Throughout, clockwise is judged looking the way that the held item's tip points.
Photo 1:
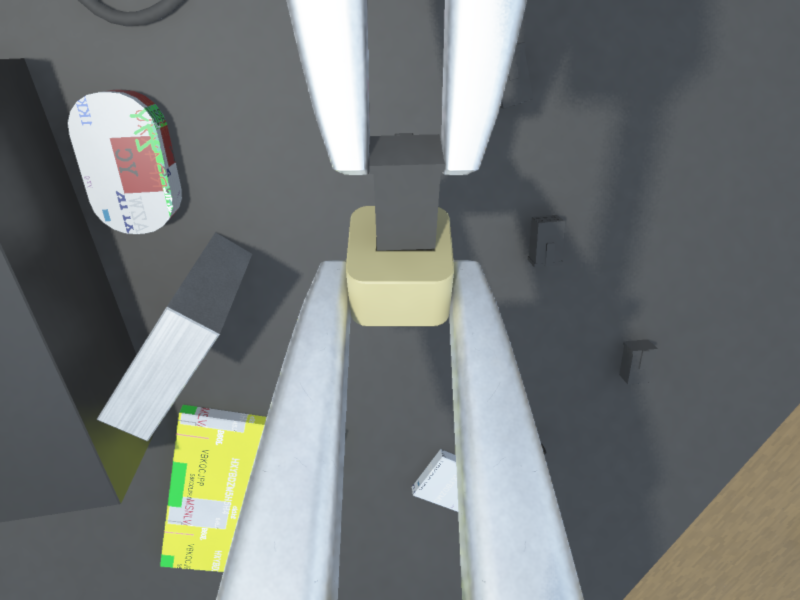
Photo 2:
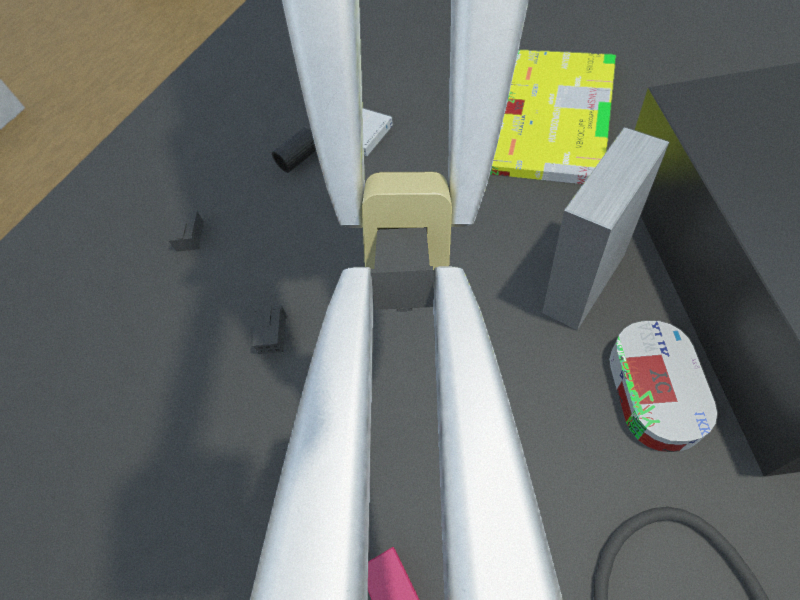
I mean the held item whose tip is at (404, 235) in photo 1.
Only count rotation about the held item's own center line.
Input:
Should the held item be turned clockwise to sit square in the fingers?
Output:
Yes
